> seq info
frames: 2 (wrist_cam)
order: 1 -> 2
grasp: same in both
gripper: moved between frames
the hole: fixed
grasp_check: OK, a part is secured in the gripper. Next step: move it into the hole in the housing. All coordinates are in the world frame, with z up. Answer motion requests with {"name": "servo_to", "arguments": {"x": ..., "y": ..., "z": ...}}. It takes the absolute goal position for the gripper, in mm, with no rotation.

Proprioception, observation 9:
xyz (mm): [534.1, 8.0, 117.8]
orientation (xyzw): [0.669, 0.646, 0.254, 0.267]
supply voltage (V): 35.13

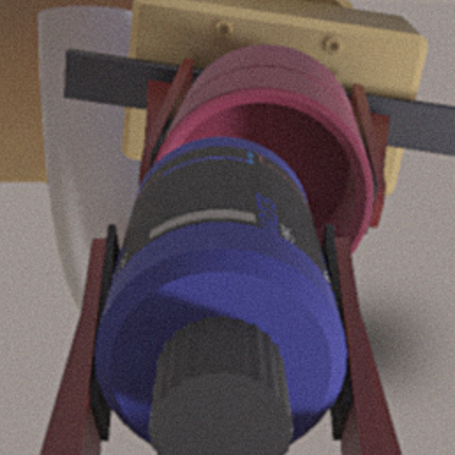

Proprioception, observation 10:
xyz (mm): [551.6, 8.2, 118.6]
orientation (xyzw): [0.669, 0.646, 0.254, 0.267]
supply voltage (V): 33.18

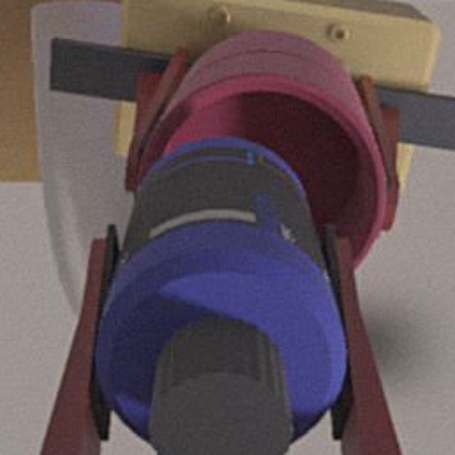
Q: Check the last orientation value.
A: [0.669, 0.646, 0.254, 0.267]
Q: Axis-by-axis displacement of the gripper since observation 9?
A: [17.5, 0.2, 0.8]
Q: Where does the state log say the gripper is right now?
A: [551.6, 8.2, 118.6]
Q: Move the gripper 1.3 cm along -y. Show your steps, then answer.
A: Now at [551.6, 8.2, 118.6]
Move by [0.0, -13.0, 0.0]
x: 551.6 + 0.0 = 551.6
y: 8.2 - 13.0 = -4.8
z: 118.6 + 0.0 = 118.6
Final answer: {"name": "servo_to", "arguments": {"x": 551.6, "y": -4.8, "z": 118.6}}
